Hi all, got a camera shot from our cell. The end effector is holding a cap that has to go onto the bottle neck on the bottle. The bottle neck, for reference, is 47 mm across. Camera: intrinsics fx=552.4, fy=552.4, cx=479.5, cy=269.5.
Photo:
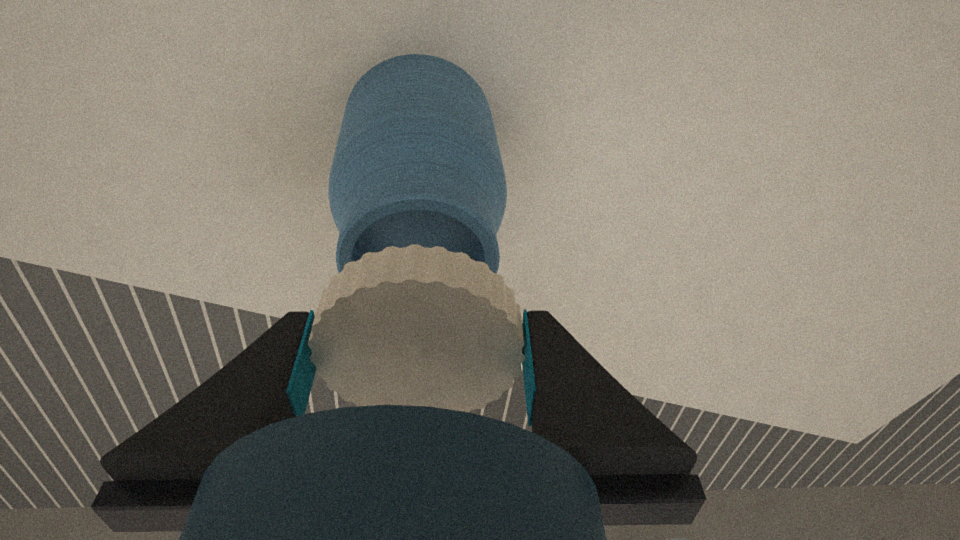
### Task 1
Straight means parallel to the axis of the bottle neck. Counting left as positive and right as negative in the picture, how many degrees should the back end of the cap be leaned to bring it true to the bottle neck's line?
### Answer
-4°

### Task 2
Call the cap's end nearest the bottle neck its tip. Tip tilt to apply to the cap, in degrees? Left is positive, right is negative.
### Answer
+4°

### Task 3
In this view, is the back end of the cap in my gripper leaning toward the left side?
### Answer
Yes

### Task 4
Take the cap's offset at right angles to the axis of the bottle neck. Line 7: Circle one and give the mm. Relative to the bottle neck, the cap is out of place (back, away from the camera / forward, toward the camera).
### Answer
Back, away from the camera, 5 mm
